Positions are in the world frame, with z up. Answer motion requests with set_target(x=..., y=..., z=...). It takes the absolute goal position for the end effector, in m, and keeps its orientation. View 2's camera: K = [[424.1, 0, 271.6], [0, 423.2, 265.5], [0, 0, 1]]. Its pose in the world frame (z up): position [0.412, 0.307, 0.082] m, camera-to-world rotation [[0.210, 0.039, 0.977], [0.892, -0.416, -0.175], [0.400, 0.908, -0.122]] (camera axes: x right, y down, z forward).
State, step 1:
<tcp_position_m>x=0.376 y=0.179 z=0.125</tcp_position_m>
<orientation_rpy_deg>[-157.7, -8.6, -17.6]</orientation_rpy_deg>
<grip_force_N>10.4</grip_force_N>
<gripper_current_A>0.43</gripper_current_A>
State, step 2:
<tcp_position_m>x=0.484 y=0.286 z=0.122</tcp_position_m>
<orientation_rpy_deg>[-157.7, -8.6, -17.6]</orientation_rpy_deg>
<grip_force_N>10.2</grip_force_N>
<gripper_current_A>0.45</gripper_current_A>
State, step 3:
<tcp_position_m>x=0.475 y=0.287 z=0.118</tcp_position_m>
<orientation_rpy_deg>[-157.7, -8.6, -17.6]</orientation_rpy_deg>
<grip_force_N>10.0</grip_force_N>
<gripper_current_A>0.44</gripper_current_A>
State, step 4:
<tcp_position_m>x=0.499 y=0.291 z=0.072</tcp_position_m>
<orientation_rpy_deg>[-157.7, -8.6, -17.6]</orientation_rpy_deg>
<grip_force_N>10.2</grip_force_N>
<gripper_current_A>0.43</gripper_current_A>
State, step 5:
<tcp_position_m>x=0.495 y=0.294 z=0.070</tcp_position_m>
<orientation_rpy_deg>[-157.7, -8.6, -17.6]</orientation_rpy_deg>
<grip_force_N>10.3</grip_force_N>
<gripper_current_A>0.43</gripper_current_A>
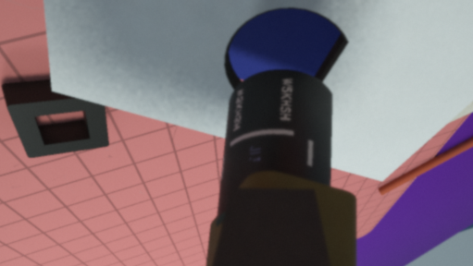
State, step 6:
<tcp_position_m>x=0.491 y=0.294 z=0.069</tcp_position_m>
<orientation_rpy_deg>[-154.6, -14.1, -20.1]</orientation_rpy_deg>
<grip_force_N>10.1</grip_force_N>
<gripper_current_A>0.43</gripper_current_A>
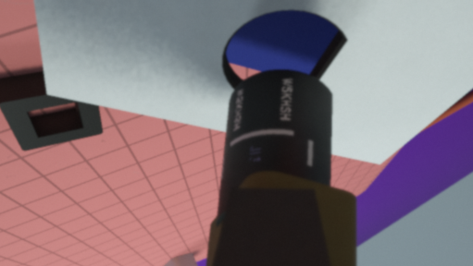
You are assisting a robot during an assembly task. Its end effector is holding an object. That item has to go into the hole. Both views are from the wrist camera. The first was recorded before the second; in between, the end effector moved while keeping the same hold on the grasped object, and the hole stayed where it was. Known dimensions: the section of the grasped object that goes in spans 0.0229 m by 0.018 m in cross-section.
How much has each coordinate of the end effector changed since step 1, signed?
x=0.115 y=0.115 z=-0.056
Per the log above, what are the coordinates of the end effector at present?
x=0.491 y=0.294 z=0.069
